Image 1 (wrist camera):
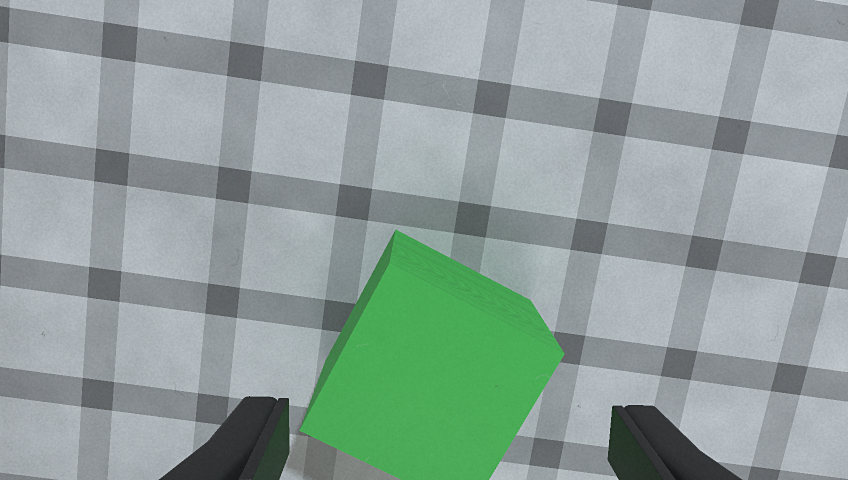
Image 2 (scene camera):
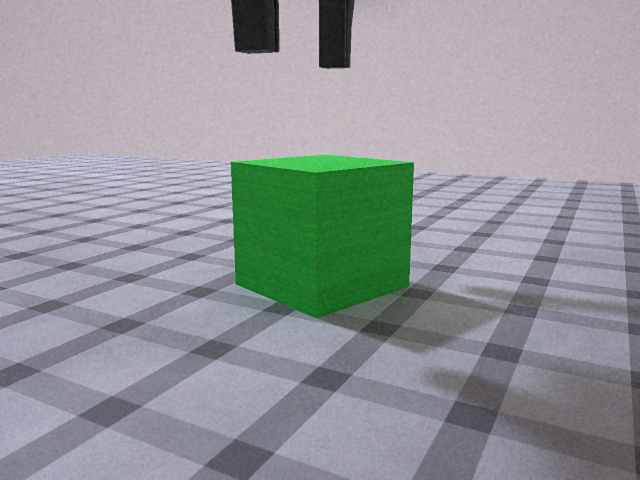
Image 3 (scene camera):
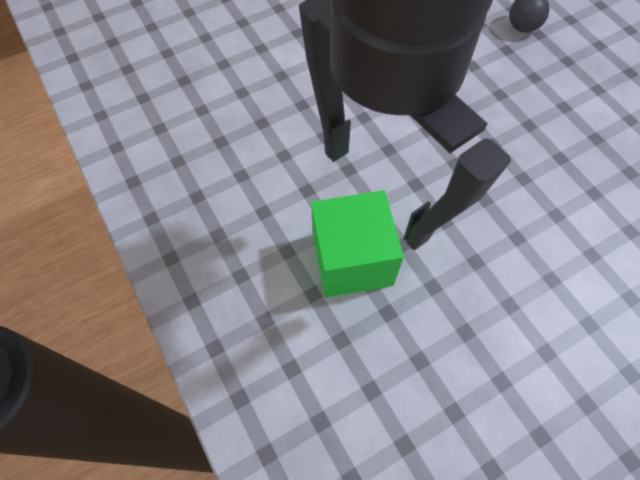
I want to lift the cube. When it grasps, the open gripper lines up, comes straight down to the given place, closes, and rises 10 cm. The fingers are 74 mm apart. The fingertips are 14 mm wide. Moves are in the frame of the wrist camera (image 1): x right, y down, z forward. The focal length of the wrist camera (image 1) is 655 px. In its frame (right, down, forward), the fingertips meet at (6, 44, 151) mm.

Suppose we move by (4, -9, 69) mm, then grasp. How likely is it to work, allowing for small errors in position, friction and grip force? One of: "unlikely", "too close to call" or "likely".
too close to call
